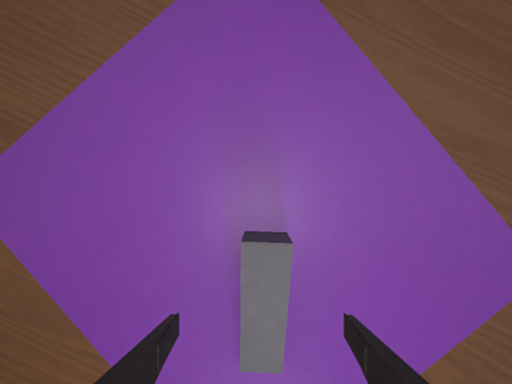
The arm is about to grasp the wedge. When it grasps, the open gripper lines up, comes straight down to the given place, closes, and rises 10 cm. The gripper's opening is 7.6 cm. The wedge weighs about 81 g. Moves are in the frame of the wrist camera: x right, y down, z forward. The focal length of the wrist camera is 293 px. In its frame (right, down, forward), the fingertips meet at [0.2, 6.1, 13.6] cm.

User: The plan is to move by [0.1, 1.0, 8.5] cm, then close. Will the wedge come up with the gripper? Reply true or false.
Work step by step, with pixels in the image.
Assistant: Open fingertips: [210, 287] and [311, 287]
Their height above the table: 1.3 cm
Way in: clear.
The fingers overlap it by 1.9 cm from their tips.
Width at the pads: 3.3 cm
Once gripped, the pads press on it head-on.
Weight: about 81 g
Center of mass: [264, 287], 0.0 cm horizontally from the middle of where it's gripped
The pads can hold that.
Answer: true

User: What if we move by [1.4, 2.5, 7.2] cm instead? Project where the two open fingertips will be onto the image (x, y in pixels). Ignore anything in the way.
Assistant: [225, 312] and [332, 312]

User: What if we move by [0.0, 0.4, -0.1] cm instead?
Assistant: [178, 334] and [344, 335]
